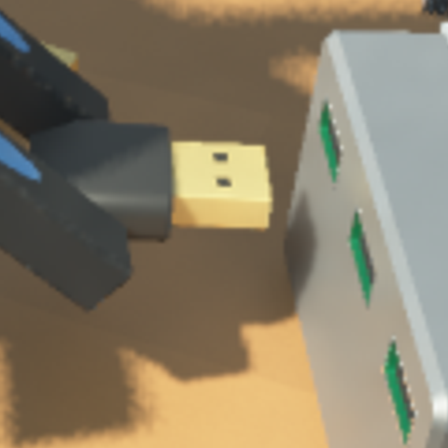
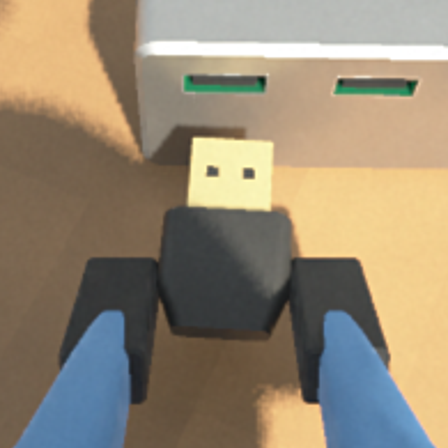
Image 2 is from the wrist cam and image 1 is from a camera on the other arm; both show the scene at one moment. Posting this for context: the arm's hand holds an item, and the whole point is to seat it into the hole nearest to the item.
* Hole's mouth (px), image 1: (329, 141)
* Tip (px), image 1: (266, 187)
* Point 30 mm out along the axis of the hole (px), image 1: (84, 135)
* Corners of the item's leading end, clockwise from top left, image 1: (264, 144), (272, 199), (267, 230), (260, 175)
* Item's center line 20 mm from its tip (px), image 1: (104, 179)
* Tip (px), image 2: (232, 145)
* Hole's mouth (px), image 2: (225, 84)
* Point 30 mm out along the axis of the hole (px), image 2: (226, 272)
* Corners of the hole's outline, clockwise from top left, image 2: (184, 74), (267, 75), (264, 93), (184, 92)
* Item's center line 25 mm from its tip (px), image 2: (222, 303)
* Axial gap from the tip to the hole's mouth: 7.2 mm
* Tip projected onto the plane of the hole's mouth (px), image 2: (232, 105)
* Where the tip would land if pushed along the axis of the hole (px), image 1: (323, 188)

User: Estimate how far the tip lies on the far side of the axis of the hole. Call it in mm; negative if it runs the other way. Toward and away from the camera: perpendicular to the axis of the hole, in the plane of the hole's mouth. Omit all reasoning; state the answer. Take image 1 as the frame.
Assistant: 2.3

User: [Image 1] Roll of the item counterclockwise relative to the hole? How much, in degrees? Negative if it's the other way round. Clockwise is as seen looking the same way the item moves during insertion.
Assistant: 2

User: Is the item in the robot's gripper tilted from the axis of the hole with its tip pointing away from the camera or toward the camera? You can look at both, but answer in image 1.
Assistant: Toward

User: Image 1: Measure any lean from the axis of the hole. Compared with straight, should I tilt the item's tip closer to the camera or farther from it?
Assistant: Farther from the camera.

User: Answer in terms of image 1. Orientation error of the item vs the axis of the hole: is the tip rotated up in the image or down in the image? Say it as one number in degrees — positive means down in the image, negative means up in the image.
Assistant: 2
